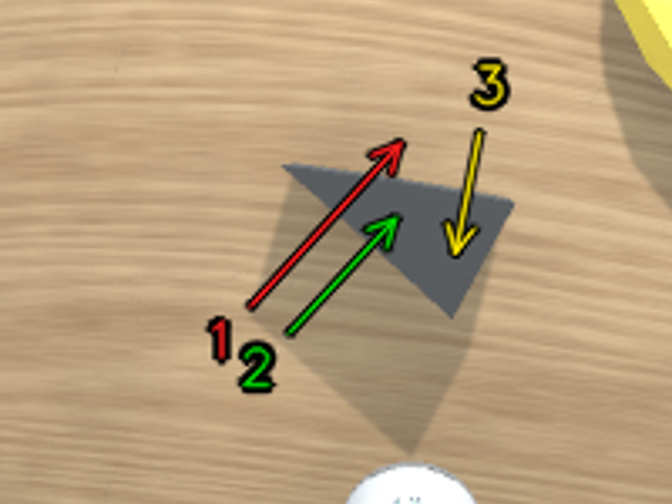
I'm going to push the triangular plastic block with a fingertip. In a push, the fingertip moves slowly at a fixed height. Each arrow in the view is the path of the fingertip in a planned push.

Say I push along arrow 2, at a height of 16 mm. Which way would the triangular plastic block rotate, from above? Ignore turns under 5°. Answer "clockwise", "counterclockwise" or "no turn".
clockwise
